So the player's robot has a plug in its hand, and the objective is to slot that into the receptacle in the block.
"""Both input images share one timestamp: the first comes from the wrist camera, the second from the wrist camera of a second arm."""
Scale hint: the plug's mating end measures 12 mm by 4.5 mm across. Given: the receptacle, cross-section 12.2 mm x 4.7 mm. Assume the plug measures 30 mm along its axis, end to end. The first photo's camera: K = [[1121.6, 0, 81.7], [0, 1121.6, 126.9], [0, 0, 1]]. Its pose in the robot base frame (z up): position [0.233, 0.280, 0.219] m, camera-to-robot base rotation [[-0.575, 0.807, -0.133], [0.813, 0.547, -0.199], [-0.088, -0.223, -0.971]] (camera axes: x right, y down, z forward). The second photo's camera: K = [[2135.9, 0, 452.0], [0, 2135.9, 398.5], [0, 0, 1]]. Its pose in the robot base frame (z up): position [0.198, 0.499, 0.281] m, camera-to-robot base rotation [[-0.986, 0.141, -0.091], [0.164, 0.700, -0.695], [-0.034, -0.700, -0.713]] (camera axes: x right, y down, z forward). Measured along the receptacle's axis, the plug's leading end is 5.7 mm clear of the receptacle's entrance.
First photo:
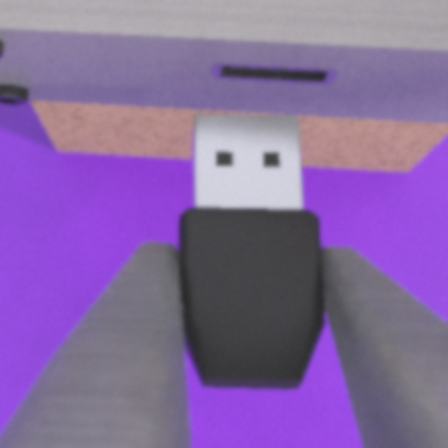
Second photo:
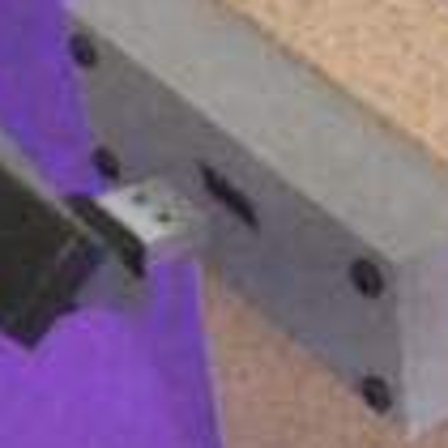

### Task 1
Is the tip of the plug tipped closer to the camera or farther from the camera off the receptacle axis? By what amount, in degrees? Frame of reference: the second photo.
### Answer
farther, 10°
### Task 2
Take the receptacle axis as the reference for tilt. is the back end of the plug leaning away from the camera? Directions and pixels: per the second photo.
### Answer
no
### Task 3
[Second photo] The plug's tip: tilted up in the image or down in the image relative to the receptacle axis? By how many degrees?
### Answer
down, 6°
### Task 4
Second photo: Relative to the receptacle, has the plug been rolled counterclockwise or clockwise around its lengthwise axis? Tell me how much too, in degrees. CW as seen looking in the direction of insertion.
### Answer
clockwise, 2°
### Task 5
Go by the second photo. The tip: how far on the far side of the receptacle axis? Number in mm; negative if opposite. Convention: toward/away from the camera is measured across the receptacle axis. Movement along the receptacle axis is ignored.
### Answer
3
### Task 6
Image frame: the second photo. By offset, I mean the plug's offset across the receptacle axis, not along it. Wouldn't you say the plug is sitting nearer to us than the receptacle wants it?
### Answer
No
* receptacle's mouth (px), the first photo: (273, 73)
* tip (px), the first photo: (244, 121)
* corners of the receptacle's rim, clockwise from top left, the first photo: (221, 65), (328, 71), (323, 81), (219, 76)
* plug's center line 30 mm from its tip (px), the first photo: (251, 379)
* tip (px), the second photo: (183, 209)
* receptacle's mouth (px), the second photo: (228, 196)
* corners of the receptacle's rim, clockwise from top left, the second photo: (201, 162), (253, 204), (256, 230), (205, 188)
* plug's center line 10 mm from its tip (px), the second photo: (125, 232)
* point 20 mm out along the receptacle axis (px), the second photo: (108, 261)
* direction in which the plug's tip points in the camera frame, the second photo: [0.72, -0.36, 0.60]
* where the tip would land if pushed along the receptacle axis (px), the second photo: (217, 191)
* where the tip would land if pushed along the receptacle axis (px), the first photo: (247, 74)
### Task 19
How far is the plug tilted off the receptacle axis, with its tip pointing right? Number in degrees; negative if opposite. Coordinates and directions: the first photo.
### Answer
-4
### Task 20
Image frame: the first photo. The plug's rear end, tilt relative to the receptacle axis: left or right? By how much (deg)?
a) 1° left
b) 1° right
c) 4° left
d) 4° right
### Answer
d
